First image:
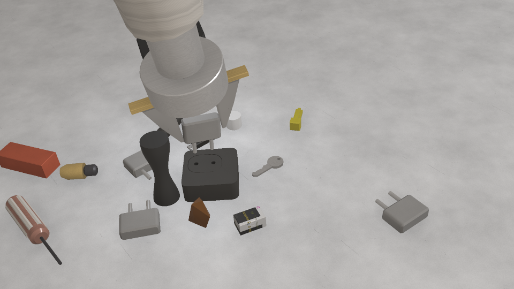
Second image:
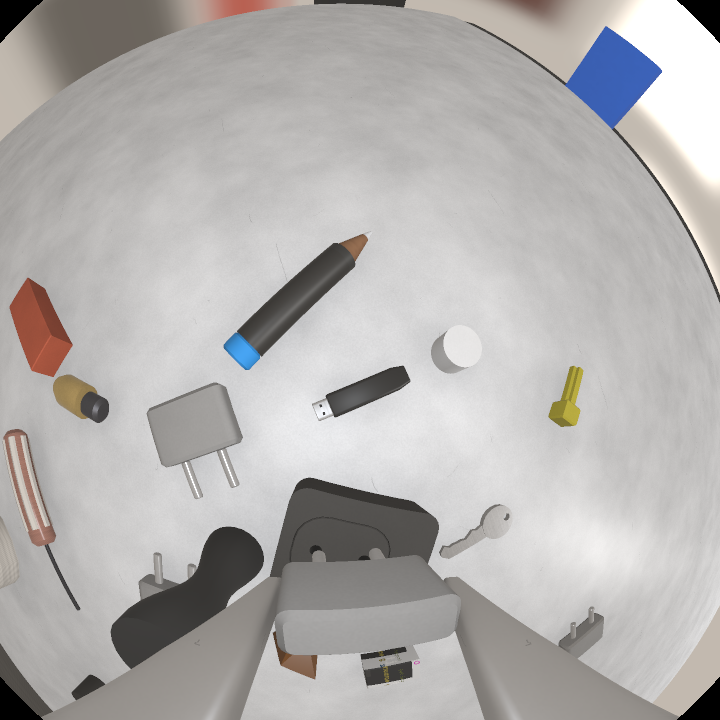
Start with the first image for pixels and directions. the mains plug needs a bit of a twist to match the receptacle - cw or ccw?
cw
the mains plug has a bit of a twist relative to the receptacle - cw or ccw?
ccw
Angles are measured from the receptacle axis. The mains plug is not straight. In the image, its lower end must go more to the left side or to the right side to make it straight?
right
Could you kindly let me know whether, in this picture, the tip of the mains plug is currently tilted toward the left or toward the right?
The tip is tilted toward the left.
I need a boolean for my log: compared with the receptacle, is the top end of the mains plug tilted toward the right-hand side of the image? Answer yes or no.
yes
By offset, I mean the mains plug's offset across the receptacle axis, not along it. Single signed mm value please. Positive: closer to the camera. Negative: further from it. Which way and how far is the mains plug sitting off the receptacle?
-6.5
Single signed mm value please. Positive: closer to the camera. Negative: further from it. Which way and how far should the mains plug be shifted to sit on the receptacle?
6.5
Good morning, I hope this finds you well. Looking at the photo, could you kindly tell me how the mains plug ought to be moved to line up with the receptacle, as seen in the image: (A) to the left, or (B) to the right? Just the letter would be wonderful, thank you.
A
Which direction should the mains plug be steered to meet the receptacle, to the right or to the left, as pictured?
It should be steered to the left.
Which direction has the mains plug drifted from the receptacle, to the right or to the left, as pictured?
It has drifted to the right.
